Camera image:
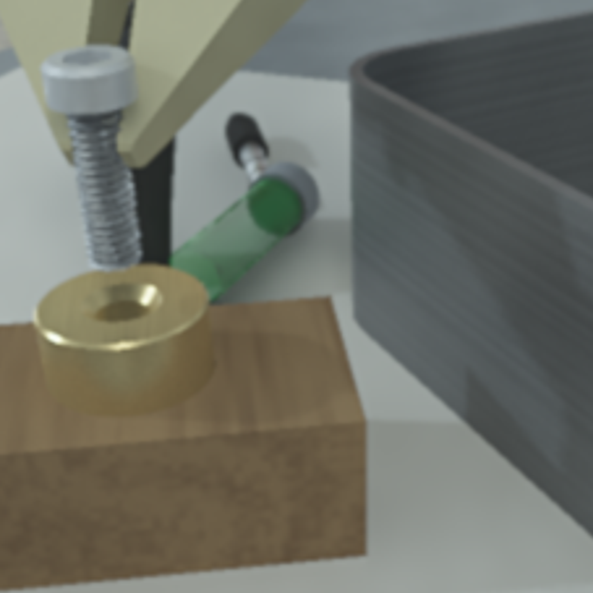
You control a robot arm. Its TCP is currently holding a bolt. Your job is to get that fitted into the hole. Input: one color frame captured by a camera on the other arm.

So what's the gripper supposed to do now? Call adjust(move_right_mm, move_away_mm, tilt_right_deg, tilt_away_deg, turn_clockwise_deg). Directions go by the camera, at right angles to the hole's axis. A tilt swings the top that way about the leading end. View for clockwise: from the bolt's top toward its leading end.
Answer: adjust(0.0, 0.0, 0, 0, 0)
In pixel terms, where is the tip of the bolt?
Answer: (115, 260)
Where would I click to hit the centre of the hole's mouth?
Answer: (121, 302)
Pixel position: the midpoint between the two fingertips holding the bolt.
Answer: (99, 158)
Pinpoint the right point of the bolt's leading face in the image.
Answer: (141, 257)
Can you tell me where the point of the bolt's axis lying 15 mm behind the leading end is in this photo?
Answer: (101, 162)
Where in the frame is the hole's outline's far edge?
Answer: (119, 289)
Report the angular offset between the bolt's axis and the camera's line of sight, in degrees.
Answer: 65
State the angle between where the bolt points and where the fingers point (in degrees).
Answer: 53
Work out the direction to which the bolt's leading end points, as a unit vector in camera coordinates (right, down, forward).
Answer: [0.05, 0.83, 0.56]
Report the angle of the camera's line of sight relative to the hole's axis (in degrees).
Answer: 63
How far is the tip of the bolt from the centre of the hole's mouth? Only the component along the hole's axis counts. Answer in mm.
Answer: 6.9 mm
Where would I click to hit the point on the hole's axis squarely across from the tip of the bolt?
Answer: (115, 260)
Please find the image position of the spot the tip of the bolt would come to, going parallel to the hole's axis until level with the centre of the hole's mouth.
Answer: (121, 302)
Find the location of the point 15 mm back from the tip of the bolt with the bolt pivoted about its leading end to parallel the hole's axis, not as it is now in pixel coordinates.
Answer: (101, 162)
